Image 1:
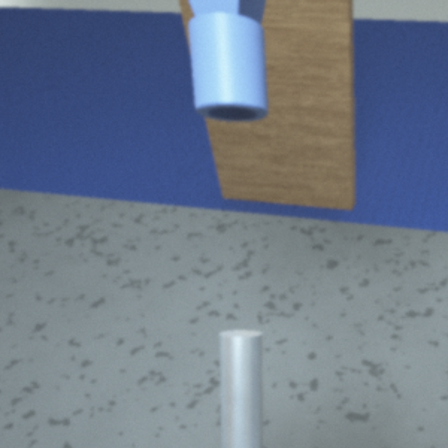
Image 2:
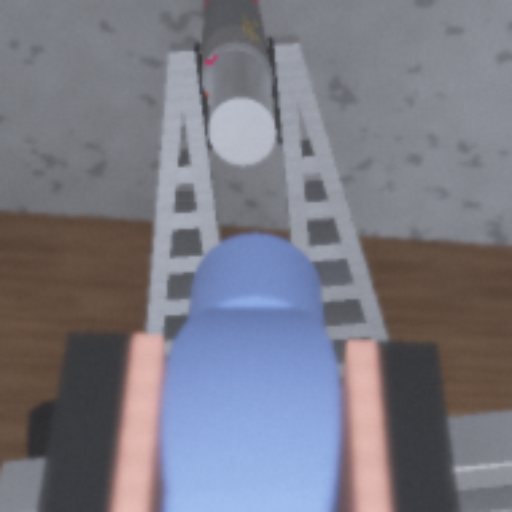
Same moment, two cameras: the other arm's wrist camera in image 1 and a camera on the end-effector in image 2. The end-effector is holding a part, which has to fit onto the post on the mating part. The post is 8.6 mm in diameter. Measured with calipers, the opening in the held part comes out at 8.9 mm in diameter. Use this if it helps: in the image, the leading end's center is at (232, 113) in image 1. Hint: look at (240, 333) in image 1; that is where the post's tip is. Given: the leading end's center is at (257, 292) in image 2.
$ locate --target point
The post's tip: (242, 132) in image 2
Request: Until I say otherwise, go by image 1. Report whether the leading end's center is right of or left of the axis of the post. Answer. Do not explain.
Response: left
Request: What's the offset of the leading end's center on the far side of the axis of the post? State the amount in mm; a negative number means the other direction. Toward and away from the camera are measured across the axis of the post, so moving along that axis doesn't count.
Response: -3.6
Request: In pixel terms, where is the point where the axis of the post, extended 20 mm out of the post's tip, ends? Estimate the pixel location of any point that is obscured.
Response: (239, 233)
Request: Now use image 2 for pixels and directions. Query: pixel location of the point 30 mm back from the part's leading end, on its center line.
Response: (254, 472)
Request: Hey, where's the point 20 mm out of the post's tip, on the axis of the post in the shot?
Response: (246, 184)
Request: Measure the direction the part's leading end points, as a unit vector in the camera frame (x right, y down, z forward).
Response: [-0.09, -0.58, 0.81]
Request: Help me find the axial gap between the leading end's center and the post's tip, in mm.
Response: 40.7 mm
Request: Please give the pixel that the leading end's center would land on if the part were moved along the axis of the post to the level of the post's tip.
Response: (245, 160)
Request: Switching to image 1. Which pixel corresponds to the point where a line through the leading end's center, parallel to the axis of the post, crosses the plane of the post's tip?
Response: (236, 336)
